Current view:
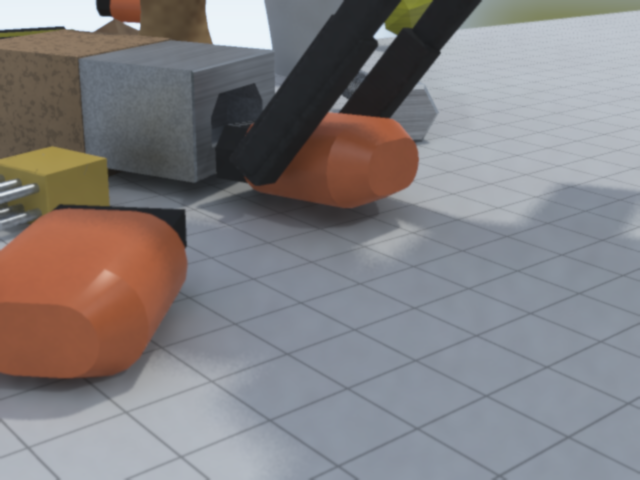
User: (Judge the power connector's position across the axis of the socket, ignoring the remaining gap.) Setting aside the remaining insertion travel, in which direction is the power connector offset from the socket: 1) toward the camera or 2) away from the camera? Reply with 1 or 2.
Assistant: 1
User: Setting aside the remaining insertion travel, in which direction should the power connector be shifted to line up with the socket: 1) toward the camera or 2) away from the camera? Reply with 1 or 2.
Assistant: 2
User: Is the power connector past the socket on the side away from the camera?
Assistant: No
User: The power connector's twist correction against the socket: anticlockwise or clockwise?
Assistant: The twist correction is anticlockwise.
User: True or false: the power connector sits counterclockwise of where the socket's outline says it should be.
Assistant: False.
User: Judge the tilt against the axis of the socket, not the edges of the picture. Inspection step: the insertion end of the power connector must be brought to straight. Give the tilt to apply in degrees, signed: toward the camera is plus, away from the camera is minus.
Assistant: 14°
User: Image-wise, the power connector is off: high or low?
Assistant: Low
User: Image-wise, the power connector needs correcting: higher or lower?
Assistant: Higher
